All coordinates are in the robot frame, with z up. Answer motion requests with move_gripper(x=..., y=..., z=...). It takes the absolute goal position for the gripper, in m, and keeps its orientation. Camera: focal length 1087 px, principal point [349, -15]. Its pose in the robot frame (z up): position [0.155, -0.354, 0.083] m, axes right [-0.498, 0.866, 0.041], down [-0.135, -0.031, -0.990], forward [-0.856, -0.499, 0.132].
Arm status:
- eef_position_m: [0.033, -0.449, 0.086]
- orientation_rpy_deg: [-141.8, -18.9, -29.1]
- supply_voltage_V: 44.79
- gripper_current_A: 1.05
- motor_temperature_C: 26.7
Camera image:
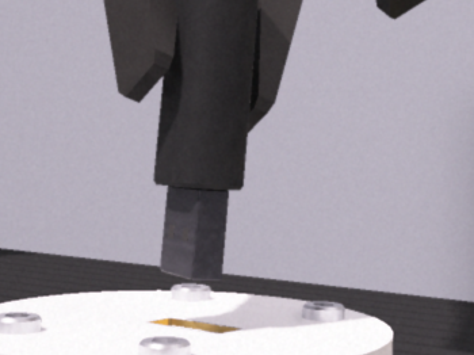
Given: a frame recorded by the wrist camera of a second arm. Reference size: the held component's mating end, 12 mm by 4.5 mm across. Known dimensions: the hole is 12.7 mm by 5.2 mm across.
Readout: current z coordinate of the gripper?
0.086
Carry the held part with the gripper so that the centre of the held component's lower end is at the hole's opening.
move_gripper(x=0.031, y=-0.449, z=0.079)
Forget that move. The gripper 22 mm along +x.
move_gripper(x=0.055, y=-0.449, z=0.086)
